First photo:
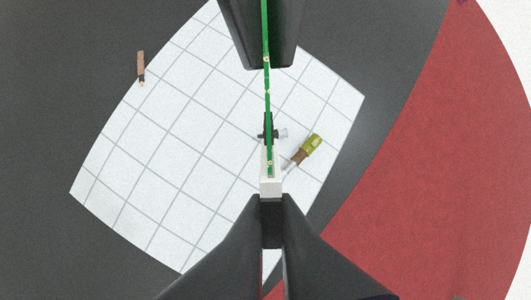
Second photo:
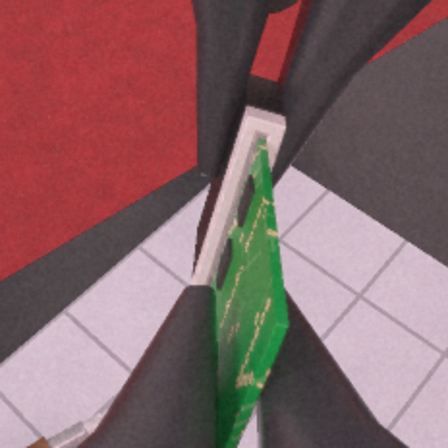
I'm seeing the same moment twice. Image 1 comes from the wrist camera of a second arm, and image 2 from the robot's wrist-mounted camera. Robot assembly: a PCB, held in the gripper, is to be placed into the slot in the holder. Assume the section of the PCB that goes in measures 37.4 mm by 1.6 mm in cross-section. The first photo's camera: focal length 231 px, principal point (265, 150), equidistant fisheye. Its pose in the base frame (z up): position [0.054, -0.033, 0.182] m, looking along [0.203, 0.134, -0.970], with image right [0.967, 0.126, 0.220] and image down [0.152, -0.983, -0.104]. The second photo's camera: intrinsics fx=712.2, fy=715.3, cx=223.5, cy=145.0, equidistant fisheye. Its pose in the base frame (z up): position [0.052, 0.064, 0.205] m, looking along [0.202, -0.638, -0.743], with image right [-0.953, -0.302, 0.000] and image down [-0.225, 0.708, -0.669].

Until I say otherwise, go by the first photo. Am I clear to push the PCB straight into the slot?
Yes. It's lined up and straight, so slide it straight in.

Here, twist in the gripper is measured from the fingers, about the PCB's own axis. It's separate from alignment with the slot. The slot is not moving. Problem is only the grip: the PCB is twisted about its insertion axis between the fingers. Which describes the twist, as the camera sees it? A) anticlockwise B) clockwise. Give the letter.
B

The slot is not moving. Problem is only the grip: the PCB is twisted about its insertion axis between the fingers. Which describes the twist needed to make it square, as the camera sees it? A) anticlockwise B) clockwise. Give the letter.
A
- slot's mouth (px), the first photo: (269, 155)
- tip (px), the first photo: (269, 154)
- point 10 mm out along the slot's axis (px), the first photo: (269, 134)
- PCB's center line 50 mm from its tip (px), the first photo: (265, 35)
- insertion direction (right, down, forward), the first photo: [0.03, 0.92, 0.39]
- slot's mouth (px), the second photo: (235, 217)
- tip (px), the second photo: (235, 219)
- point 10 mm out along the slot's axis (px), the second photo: (235, 239)
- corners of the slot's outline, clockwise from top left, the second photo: (257, 134), (267, 136), (215, 292), (206, 290)
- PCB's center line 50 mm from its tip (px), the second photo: (236, 369)
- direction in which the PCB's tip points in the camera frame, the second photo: [0.01, -0.35, 0.94]
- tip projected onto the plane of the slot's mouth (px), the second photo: (235, 218)
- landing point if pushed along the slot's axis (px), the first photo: (269, 155)
